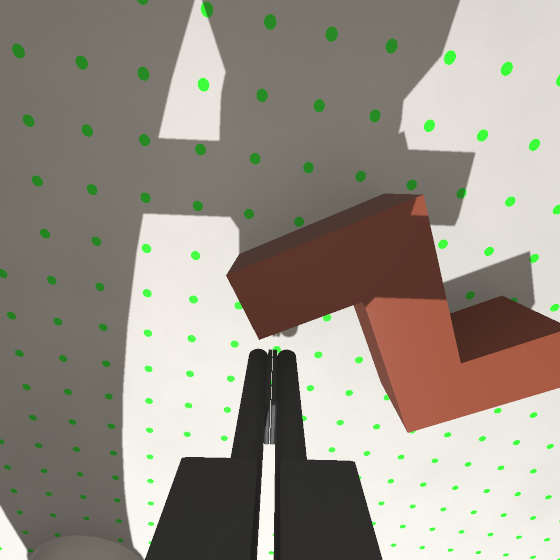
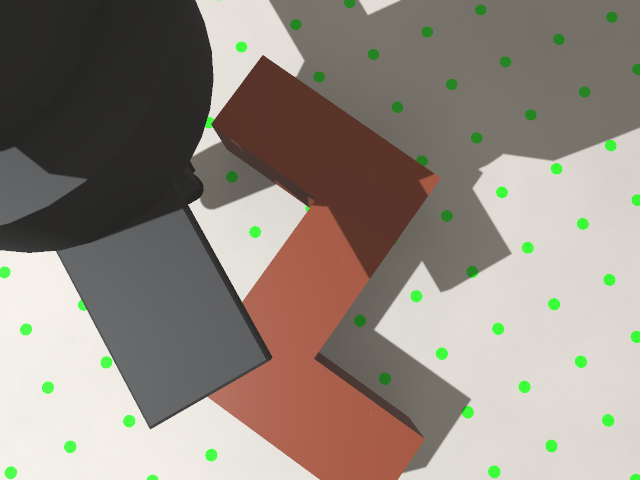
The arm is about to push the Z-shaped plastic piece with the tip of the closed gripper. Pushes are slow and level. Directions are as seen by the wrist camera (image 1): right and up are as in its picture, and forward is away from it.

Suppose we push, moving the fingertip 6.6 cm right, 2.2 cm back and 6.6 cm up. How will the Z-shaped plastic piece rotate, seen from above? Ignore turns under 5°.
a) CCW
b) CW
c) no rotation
b

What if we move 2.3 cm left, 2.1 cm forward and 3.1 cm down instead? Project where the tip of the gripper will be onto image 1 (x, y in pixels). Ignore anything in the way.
(230, 410)

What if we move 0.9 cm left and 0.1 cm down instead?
(252, 368)

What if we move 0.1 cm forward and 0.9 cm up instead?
(272, 346)

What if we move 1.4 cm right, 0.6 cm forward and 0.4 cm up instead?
(301, 353)

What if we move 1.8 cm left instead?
(232, 366)

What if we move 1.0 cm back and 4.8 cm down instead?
(271, 488)

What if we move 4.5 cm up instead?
(272, 268)
